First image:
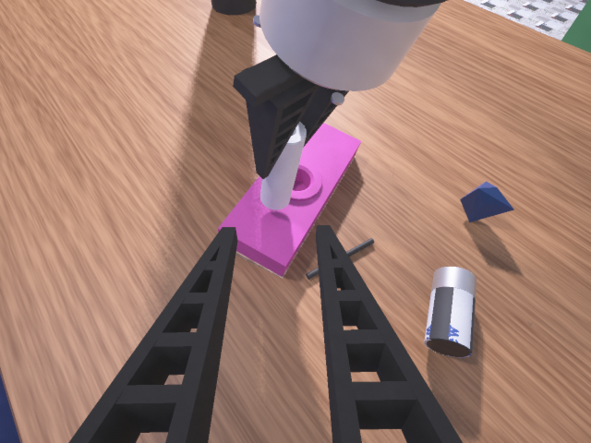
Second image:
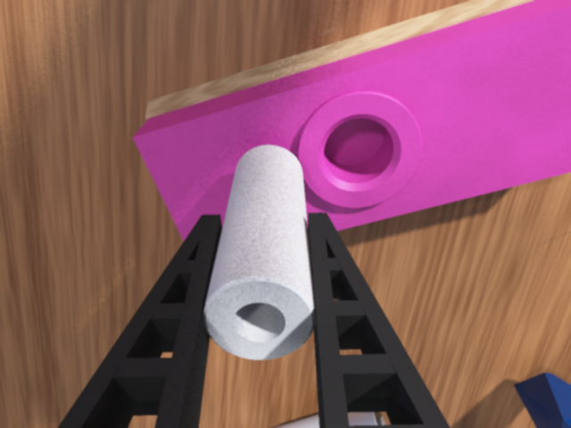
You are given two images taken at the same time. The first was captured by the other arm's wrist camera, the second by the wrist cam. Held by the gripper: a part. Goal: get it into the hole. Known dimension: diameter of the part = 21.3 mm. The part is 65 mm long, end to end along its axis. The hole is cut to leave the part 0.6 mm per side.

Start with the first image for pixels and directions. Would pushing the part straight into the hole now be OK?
No. Shift the part 13 mm right and 27 mm farther from the camera. Then slide it straight in.
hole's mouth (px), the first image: [297, 177]
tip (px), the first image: [275, 197]
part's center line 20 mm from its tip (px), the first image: [278, 180]
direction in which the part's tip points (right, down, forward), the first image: [-0.14, 0.49, 0.86]
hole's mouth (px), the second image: [359, 154]
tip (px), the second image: [269, 176]
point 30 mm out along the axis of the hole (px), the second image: [376, 198]
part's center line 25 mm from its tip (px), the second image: [266, 216]
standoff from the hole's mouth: 6 mm
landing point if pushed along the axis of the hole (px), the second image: [269, 169]
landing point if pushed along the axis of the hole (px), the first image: [274, 201]
